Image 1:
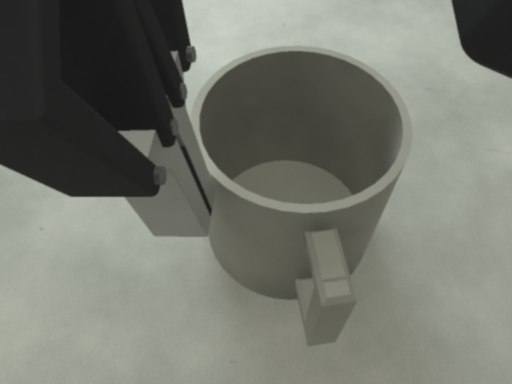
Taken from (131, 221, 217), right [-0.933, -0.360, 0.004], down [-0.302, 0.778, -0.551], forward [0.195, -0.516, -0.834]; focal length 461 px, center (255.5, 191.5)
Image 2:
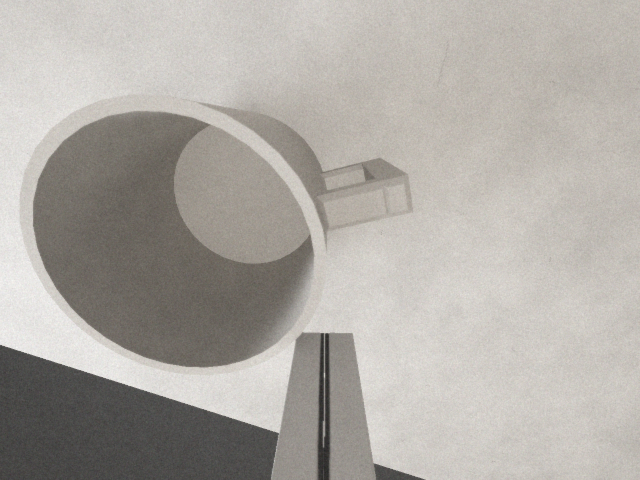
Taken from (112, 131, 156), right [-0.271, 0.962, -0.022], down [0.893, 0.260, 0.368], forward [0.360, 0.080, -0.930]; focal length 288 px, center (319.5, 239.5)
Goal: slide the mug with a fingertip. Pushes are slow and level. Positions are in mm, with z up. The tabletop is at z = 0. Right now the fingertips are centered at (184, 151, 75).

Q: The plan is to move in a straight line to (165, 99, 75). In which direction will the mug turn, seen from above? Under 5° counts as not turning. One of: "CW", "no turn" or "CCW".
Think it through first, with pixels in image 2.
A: The push goes from (324, 351) to (184, 268).
In image 2, it goes mostly left.
The center of mass is at (242, 210). Projected to the push's height, it's at (205, 247).
The push's line passes below the center of mass.
Pushing left, below the center of mass, turns it clockwise.
Answer: CW

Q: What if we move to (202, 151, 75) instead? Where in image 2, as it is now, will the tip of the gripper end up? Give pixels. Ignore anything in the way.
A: (312, 386)

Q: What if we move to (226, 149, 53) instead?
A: (296, 383)

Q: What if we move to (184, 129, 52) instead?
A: (275, 299)

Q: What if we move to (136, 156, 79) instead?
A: (388, 237)
